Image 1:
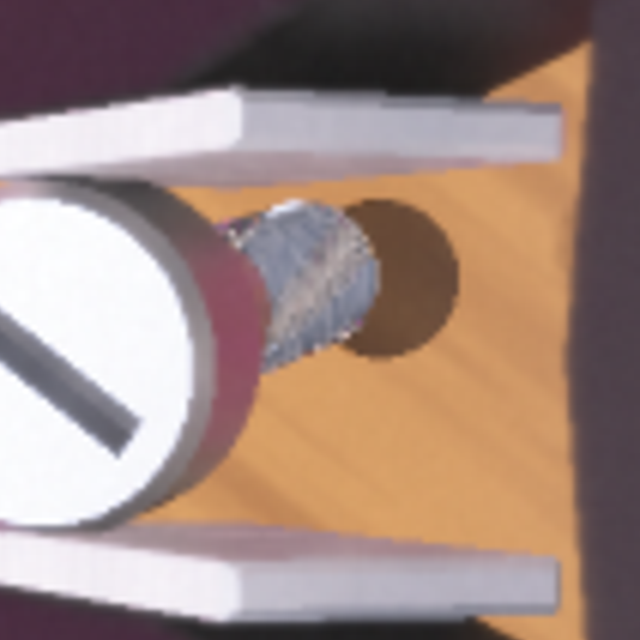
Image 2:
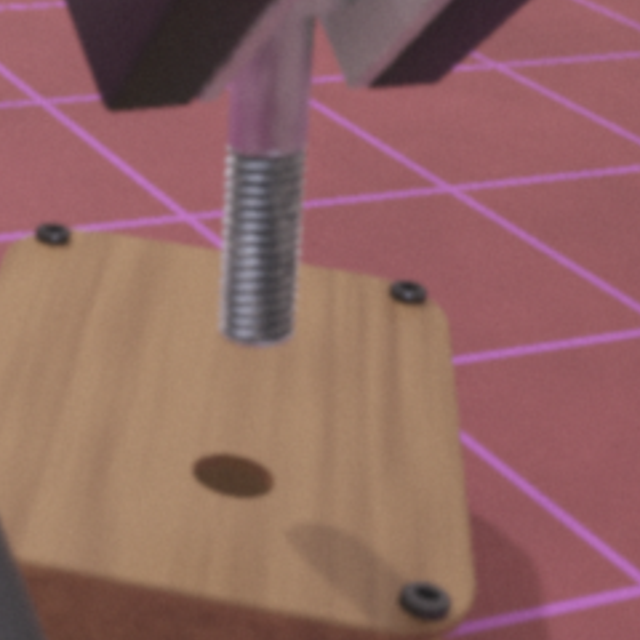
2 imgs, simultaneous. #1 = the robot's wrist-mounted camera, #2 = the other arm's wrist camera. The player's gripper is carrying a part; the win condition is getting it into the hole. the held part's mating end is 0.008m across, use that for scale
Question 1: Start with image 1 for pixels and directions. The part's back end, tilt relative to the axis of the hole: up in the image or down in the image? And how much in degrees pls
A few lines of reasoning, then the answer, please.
Tip at (309, 275)
30 mm back along its center line: (132, 332)
If it were straight, that would be at (197, 263)
The difference has a component of 68.4 px down in the image
At about 22.32 px/mm, that's 68.4 / 22.32 = 3.1 mm
Its back end leans asin(3.1 / 30) = 6° that way, so its tip points up in the image
So: down, 6°
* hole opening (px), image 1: (379, 278)
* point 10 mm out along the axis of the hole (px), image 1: (352, 275)
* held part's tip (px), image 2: (256, 333)
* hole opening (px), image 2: (233, 475)
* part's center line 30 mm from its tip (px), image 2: (272, 50)
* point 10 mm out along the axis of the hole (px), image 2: (250, 397)
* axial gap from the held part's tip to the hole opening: 17.0 mm
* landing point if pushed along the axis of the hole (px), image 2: (226, 470)
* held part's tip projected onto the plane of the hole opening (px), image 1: (358, 280)
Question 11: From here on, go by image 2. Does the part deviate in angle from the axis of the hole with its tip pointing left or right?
right
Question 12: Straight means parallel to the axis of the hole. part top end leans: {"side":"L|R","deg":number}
{"side":"L","deg":8}
